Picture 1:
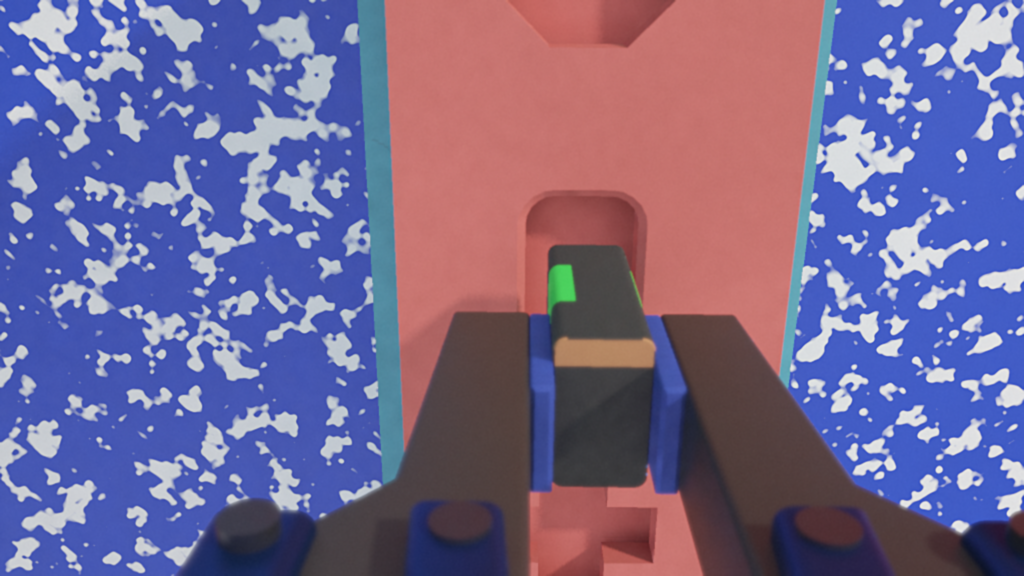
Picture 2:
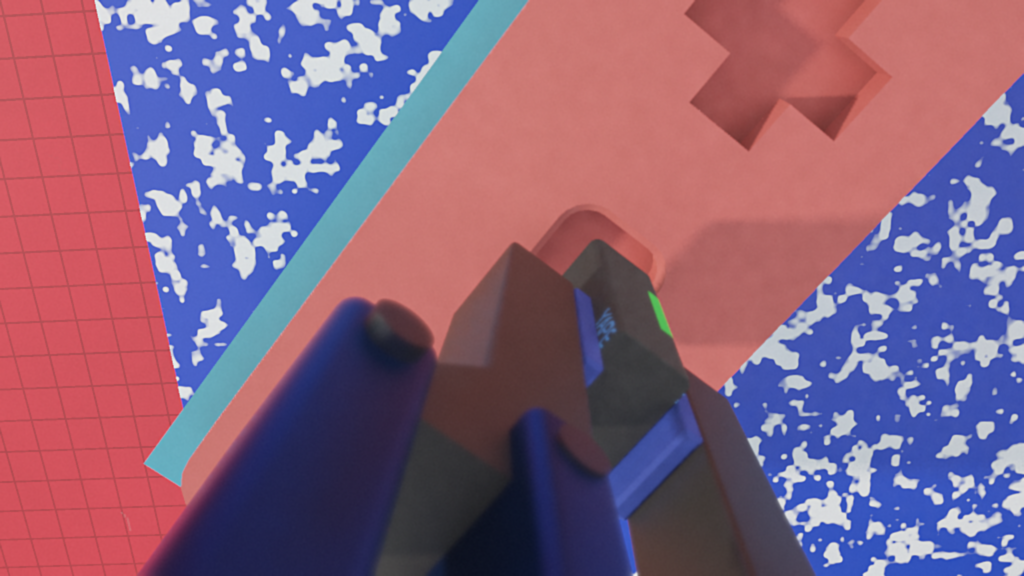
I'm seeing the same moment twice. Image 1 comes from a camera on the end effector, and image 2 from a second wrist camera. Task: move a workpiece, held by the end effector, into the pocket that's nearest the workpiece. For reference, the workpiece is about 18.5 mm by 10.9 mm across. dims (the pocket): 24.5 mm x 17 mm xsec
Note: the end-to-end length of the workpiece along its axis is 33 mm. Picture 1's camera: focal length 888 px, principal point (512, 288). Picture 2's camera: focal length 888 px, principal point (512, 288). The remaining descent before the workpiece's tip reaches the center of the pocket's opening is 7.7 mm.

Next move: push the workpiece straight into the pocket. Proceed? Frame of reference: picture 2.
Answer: Yes. It's lined up and straight, so guide it straight in.
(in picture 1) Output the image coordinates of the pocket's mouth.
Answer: (580, 276)
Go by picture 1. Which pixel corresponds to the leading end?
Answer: (584, 305)
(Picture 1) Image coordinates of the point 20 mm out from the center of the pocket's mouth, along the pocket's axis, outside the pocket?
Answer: (590, 327)
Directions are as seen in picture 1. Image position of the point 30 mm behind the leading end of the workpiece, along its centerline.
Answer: (599, 402)
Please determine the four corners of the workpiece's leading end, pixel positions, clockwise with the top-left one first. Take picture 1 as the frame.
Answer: (547, 243), (625, 244), (618, 363), (545, 362)
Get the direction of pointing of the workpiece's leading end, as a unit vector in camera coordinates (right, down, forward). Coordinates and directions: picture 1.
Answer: [0.02, -0.35, 0.94]
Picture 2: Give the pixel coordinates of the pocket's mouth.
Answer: (575, 294)
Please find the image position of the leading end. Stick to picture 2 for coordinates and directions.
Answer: (584, 304)
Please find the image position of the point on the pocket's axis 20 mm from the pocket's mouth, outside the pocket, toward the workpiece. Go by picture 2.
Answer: (581, 347)
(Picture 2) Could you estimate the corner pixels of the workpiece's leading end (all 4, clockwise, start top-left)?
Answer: (596, 234), (654, 279), (573, 371), (515, 329)
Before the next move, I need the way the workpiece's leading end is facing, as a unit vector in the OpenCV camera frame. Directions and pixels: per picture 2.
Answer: [0.02, -0.35, 0.94]
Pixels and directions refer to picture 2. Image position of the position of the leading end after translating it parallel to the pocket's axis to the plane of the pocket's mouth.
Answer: (581, 286)
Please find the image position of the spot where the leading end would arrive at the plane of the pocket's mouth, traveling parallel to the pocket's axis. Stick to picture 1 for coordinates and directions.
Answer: (580, 286)
